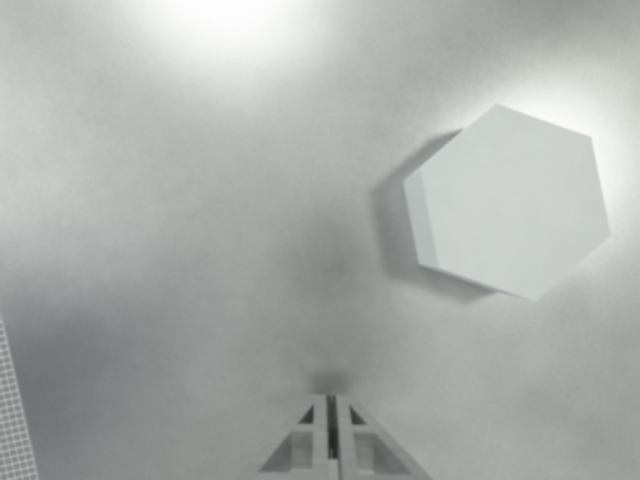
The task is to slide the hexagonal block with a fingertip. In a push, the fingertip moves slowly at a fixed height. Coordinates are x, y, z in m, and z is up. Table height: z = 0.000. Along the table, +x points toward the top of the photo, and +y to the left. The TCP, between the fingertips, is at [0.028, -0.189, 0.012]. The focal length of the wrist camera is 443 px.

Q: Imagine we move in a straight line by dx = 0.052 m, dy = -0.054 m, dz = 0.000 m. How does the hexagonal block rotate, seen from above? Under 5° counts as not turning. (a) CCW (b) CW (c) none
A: a
